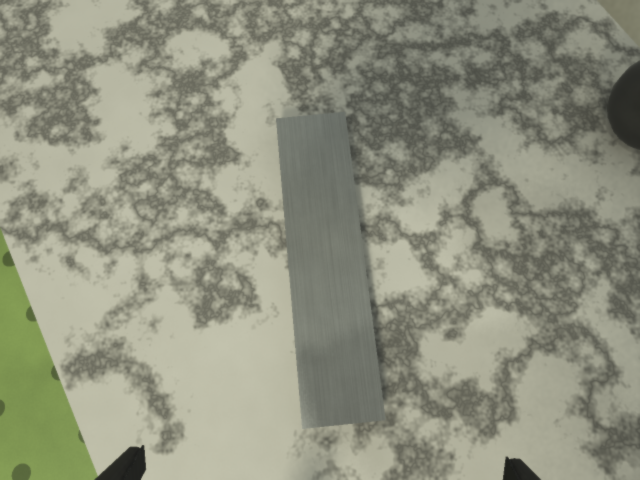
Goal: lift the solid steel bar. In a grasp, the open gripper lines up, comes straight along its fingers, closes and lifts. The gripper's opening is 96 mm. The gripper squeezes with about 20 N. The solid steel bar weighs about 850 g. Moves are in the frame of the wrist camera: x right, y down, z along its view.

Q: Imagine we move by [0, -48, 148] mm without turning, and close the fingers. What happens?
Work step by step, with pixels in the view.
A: Open fingertips: [239, 258] and [404, 262]
Their height above the table: 9 mm
Way in: clear.
The fingers overlap it by 8 mm from their tips.
Width at the pads: 44 mm
Once gripped, the pads press on it about 5° from head-on.
Weight: about 850 g
Center of mass: [325, 258]
The pads can hold that.
Answer: It's held firmly, and lifts cleanly.

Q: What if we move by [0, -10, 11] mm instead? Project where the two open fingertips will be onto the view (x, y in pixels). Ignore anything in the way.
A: [158, 406] and [489, 416]

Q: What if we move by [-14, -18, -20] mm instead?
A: [50, 417] and [477, 430]

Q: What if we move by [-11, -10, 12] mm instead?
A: [123, 403] and [449, 412]
